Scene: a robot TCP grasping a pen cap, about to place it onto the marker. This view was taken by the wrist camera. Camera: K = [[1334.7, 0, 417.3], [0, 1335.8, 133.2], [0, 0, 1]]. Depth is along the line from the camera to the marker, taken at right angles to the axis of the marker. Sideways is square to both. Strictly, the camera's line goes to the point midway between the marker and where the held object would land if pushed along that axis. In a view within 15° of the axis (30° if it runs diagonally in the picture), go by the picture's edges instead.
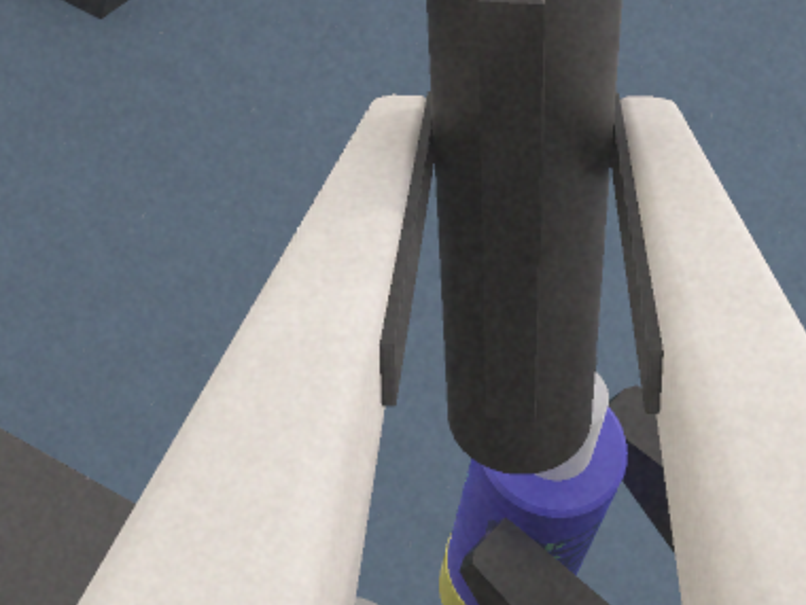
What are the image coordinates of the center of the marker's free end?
[583, 358]
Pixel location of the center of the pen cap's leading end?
[519, 414]
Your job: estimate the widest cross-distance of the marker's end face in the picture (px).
27 px
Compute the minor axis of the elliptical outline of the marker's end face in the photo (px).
23 px
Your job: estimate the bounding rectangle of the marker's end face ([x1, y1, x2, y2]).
[570, 346, 597, 370]
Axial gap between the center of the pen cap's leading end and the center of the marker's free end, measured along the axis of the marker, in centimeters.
0.14 cm
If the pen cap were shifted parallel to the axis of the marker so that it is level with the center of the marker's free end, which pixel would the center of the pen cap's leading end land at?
[517, 420]
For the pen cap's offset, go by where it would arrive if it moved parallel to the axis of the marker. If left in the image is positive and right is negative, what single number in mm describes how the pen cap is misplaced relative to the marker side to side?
+4.2 mm
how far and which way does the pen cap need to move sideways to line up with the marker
4.2 mm right
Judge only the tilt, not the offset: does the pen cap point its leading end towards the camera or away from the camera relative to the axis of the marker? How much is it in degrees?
Towards, 5.8 deg
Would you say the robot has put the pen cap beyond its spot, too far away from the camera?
No
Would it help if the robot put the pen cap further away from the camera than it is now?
Yes
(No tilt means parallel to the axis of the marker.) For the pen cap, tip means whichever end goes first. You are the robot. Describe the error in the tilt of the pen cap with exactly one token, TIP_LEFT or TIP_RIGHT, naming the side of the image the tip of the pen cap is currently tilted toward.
TIP_RIGHT
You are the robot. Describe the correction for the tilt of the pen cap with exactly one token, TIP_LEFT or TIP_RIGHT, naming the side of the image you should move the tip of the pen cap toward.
TIP_LEFT
